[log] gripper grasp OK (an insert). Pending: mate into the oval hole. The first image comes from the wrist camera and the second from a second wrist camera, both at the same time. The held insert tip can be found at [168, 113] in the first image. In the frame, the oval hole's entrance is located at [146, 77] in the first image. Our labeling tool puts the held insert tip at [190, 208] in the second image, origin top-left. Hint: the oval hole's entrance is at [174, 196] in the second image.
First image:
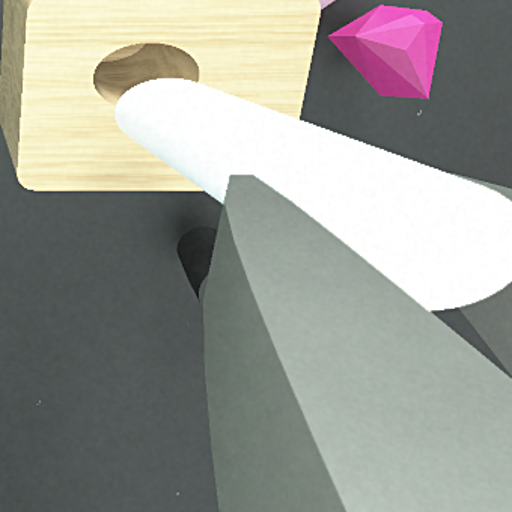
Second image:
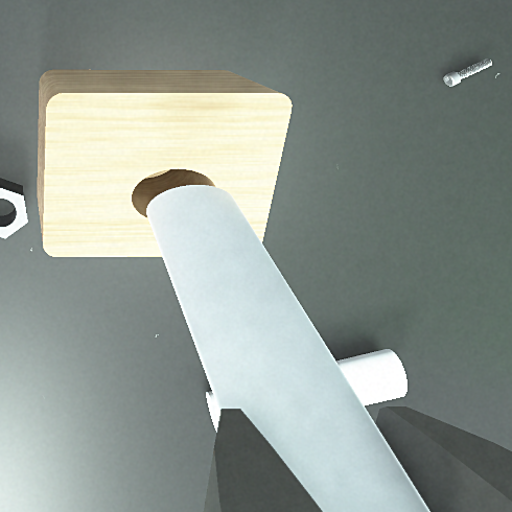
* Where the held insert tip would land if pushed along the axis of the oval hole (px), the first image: [146, 88]

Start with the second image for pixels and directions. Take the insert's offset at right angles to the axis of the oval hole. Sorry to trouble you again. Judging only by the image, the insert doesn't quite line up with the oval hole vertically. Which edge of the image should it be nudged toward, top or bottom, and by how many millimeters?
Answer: Bottom, 4 mm

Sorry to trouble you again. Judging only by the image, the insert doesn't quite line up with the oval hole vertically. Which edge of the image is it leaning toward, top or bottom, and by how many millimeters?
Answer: Top, 4 mm
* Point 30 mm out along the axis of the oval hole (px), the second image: [199, 230]

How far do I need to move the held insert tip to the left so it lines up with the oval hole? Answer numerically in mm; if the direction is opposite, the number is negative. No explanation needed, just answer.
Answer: -1

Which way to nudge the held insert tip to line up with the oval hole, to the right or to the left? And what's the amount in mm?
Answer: 1 mm right
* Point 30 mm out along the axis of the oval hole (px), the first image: [178, 112]

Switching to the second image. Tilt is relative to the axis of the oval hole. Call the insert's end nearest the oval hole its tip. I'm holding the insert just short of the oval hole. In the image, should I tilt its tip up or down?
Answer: Down
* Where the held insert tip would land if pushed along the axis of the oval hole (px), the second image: [173, 187]
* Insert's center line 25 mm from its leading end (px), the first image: [201, 130]

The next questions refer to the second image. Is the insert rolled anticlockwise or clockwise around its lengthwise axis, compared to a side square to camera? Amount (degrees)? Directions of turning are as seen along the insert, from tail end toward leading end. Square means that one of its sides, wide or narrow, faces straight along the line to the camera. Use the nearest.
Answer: 31.1° clockwise

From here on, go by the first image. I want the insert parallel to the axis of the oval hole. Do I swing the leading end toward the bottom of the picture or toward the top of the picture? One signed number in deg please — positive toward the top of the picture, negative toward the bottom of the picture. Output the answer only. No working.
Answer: +12.5

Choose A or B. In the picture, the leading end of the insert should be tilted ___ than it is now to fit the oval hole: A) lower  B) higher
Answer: B
